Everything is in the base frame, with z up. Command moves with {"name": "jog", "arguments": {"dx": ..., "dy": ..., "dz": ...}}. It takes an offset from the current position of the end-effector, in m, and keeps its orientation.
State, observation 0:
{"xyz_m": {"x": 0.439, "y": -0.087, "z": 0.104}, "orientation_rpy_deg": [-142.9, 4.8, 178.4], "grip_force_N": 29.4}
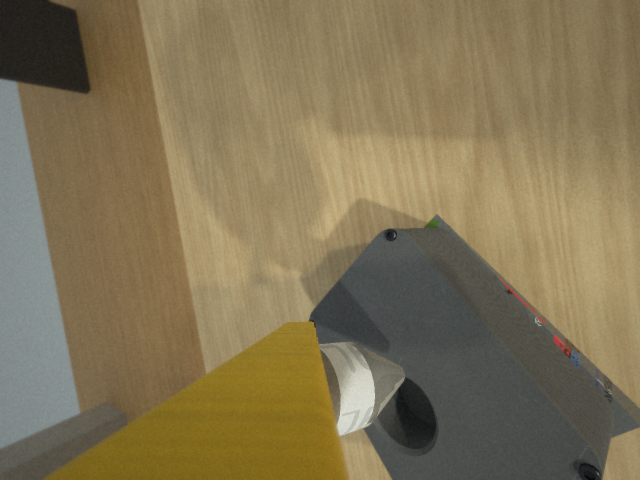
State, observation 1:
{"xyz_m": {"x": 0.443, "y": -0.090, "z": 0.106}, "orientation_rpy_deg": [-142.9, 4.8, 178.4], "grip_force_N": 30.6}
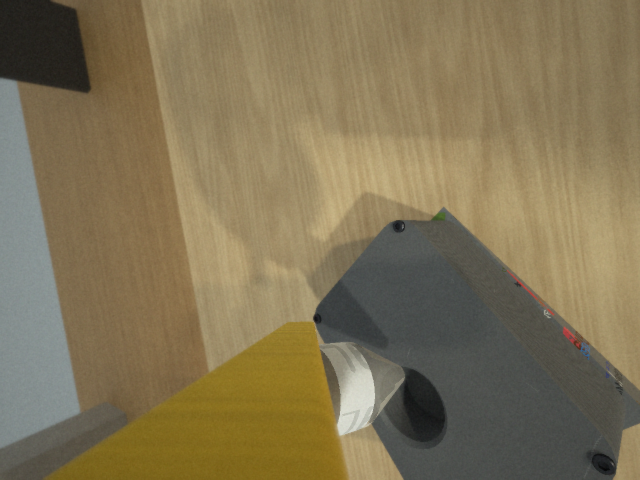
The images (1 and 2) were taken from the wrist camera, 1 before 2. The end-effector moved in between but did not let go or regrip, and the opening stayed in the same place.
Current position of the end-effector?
{"x": 0.443, "y": -0.090, "z": 0.106}
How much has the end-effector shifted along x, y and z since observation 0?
{"x": 0.004, "y": -0.003, "z": 0.002}
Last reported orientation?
[-142.9, 4.8, 178.4]
